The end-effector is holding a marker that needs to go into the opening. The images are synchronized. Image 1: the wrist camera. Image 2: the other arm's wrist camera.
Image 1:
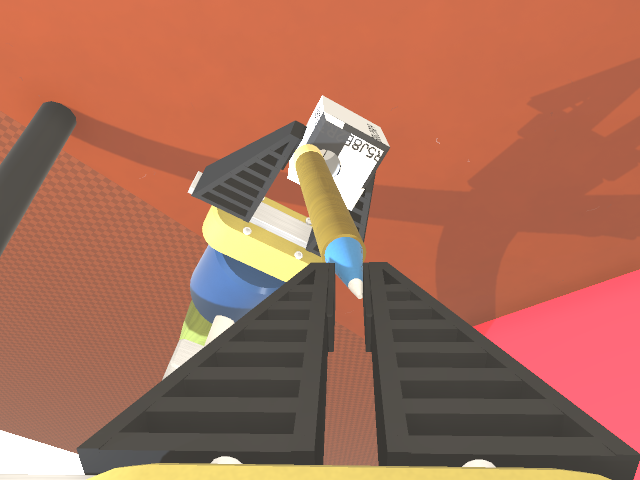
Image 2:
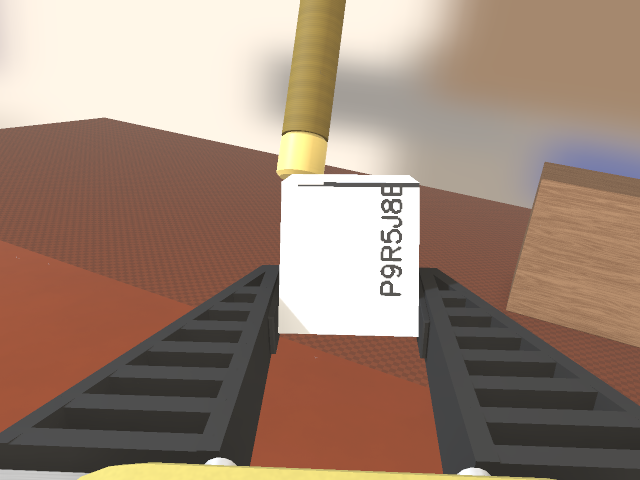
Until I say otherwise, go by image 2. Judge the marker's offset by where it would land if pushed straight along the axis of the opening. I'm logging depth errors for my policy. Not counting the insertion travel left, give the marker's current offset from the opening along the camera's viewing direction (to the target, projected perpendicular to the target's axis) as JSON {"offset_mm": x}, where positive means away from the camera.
{"offset_mm": 0.9}
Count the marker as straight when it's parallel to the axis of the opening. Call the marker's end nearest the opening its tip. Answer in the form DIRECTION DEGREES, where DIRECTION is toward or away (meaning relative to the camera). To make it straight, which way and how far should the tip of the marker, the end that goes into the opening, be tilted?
away 2.9
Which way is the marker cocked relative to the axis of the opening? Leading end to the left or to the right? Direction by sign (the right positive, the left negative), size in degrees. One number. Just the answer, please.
-6.1
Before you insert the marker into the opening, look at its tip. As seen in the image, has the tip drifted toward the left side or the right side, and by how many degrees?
The left side, 6.1 degrees
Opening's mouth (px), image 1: x=323, y=166
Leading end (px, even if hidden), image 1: x=307, y=157
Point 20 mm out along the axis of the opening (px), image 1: x=324, y=181
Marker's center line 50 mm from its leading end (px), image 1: x=322, y=198
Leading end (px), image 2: x=299, y=179
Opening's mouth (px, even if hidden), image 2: x=329, y=182
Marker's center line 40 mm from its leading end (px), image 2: x=317, y=41
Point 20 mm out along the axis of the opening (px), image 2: x=331, y=110
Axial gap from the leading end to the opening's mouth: 0.0008 m
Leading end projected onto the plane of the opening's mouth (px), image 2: x=299, y=181
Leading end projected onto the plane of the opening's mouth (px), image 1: x=307, y=157
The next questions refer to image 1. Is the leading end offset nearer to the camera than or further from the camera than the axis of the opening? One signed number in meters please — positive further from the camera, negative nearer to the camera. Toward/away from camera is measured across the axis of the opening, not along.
-0.0044
